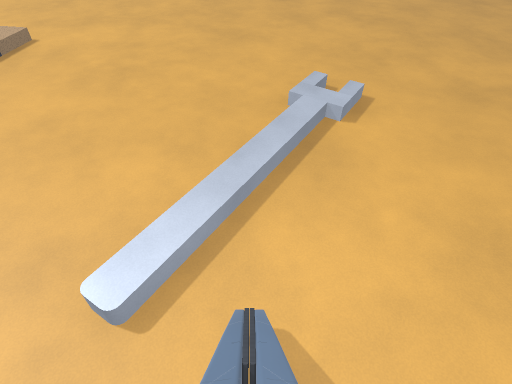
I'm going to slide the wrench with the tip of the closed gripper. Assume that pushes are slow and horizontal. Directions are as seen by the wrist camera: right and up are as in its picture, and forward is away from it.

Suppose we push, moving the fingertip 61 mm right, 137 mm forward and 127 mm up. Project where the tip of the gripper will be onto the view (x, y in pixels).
(330, 88)

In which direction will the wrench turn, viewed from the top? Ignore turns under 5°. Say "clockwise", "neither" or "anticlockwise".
anticlockwise
